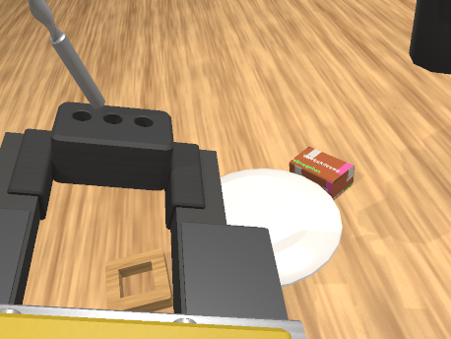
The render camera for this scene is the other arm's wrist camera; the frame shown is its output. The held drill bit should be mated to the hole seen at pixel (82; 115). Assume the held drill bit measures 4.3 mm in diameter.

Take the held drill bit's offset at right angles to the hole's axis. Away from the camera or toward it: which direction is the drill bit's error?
Away from the camera.
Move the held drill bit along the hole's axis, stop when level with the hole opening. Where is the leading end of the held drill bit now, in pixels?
[98, 112]
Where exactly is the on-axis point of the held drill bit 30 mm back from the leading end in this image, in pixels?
[48, 22]
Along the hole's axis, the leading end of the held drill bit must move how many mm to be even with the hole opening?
2.7 mm
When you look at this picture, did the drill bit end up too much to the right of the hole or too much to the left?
right
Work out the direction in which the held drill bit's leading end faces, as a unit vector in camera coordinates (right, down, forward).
[0.31, 0.50, 0.81]
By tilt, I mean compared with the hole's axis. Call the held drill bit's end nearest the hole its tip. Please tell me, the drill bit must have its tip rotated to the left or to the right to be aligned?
To the left.
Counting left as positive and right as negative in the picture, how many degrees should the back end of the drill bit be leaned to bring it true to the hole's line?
-26°
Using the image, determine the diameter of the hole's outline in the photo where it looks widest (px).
19 px
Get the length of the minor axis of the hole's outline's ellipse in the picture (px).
10 px
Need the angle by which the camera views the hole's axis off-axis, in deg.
59 degrees
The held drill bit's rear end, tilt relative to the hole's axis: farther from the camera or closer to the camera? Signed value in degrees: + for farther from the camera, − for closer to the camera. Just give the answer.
-18
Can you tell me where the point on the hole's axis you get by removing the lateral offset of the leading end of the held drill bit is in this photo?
[82, 107]
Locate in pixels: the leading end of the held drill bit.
[99, 104]
